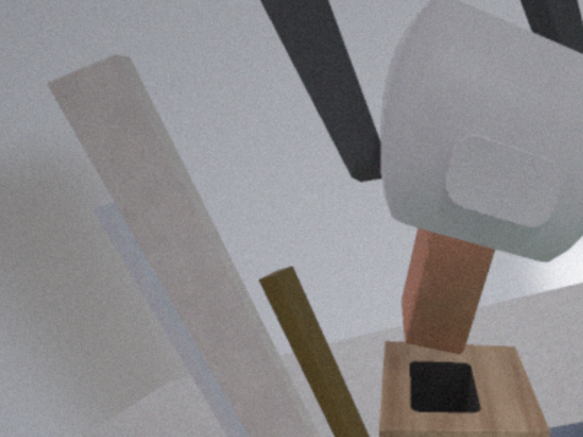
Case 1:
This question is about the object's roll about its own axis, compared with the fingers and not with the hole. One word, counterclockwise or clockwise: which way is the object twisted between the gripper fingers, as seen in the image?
clockwise
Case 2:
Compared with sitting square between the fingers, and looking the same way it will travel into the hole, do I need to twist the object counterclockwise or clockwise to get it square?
counterclockwise
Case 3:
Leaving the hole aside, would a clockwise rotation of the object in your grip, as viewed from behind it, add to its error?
Yes
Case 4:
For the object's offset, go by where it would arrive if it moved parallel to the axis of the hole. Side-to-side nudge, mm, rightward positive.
4.1 mm
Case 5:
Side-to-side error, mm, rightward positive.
-4.1 mm
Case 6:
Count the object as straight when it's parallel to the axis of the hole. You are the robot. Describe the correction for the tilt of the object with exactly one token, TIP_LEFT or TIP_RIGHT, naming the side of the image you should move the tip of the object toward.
TIP_RIGHT
